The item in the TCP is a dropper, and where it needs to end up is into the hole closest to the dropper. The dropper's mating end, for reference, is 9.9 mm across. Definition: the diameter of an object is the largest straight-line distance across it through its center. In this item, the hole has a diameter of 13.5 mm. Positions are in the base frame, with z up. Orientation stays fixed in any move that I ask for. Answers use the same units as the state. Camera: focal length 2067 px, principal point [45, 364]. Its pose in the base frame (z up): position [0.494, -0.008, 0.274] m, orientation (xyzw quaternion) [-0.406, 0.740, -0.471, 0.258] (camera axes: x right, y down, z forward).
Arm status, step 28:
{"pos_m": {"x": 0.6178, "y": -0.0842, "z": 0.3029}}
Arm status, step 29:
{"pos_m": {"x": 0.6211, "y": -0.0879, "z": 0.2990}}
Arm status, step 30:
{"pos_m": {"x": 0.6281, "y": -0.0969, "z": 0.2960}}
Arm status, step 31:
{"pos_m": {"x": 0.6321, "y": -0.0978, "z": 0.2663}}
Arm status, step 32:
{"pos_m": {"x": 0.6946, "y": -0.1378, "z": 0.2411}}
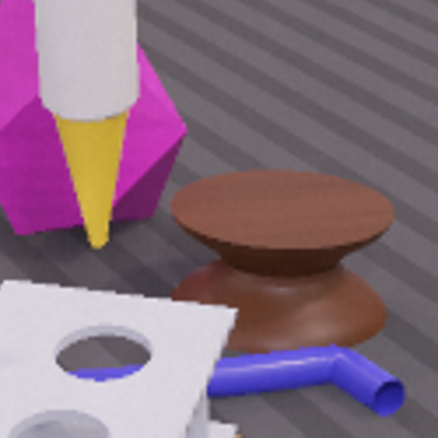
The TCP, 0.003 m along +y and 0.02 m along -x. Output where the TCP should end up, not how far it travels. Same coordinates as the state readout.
{"x": 0.6746, "y": -0.1348, "z": 0.2411}

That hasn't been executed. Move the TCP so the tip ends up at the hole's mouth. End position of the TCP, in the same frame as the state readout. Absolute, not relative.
{"x": 0.6975, "y": -0.1408, "z": 0.2235}

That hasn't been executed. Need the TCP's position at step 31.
{"x": 0.6321, "y": -0.0978, "z": 0.2663}
